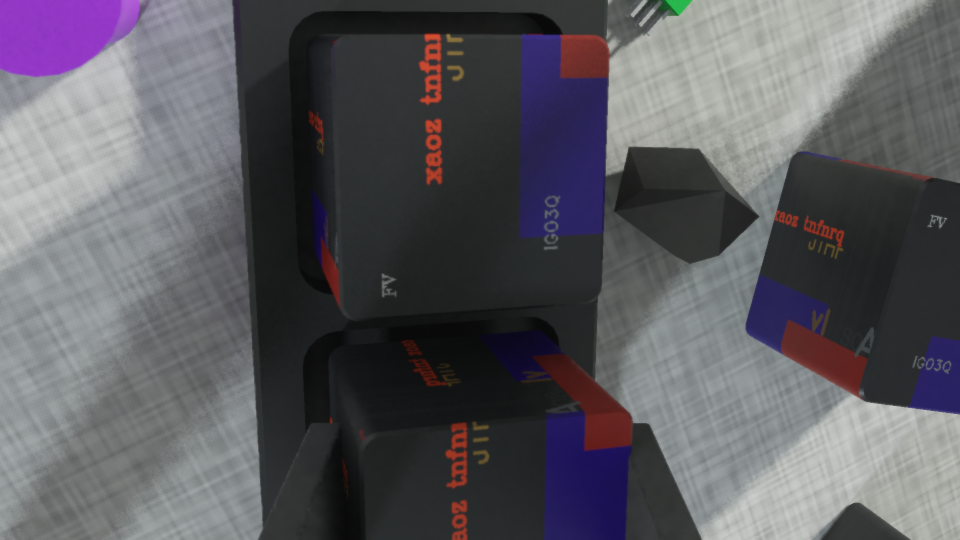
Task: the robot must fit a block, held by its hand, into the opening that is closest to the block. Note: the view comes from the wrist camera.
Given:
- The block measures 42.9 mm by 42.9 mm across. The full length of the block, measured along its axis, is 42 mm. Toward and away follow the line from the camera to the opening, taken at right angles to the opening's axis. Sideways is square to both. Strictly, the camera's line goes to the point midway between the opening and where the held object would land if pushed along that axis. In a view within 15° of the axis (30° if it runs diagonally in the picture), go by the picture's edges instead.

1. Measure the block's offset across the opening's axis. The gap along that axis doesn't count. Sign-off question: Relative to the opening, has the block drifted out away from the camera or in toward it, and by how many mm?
In toward the camera, 1 mm
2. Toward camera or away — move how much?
1 mm away from the camera.
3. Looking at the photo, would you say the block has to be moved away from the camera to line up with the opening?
Yes
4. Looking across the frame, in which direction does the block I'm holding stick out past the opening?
To the right.
